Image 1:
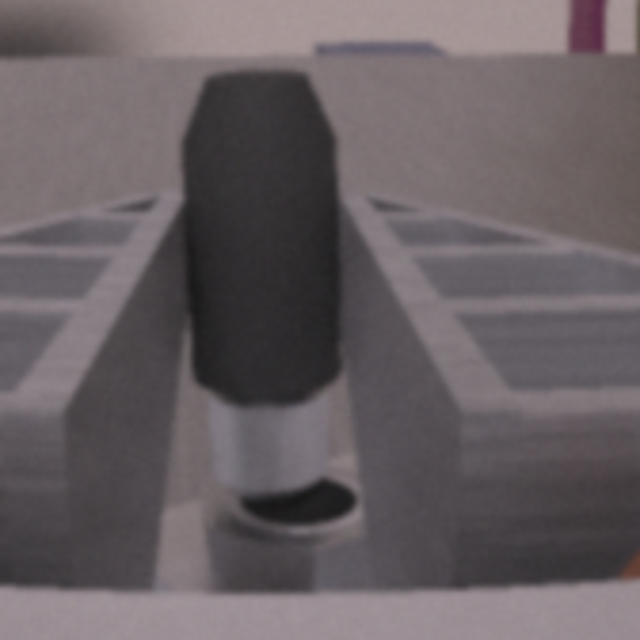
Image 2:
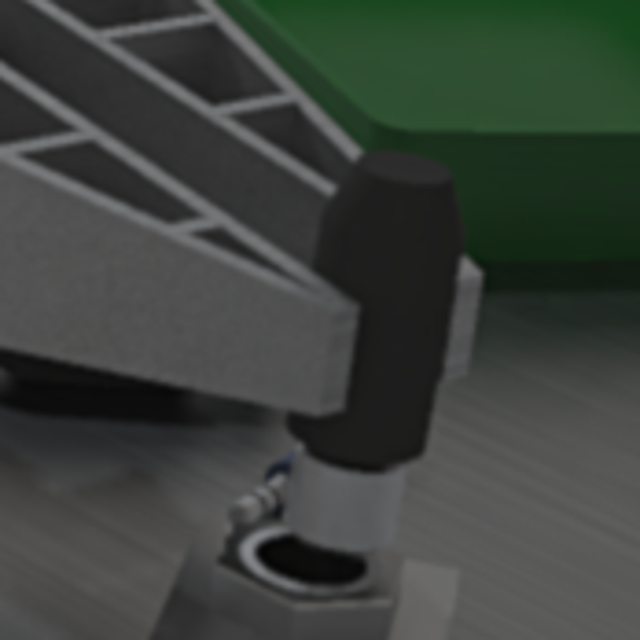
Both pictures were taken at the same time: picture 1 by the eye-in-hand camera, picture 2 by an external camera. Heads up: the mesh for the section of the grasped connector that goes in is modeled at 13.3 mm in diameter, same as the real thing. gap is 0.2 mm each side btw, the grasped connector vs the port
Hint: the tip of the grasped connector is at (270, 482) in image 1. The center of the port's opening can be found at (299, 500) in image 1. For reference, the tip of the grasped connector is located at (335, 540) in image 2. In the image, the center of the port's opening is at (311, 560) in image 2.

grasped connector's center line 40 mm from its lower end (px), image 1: (259, 146)
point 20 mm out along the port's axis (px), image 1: (300, 340)
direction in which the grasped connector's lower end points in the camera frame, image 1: [0.03, 0.99, 0.12]
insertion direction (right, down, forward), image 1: [0.00, 0.99, 0.13]
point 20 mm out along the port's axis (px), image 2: (334, 407)
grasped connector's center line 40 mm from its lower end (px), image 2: (392, 229)
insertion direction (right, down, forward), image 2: [-0.11, 0.94, 0.31]
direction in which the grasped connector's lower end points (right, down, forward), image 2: [-0.14, 0.95, 0.29]
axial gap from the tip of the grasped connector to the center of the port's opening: 2.0 mm
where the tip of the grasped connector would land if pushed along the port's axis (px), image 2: (333, 555)
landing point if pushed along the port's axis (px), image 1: (270, 498)
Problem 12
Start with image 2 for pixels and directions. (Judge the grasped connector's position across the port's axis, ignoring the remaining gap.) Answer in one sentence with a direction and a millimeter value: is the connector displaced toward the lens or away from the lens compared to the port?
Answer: It is displaced 2.1 mm away from the lens.
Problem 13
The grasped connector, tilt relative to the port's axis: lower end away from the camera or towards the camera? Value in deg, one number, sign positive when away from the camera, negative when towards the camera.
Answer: -1
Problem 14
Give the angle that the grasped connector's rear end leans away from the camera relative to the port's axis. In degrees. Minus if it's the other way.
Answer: +1
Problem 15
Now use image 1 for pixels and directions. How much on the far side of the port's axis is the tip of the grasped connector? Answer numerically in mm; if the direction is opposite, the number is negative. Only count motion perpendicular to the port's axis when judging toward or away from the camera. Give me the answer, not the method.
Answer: +0.5
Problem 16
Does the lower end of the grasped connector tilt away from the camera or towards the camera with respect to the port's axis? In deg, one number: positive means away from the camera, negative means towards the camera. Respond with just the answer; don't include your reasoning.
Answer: 0
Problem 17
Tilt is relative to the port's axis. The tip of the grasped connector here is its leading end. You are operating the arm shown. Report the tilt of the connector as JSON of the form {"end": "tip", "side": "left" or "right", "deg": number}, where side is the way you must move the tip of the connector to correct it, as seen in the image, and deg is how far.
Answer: {"end": "tip", "side": "left", "deg": 2}
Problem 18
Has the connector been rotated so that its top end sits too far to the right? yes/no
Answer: no
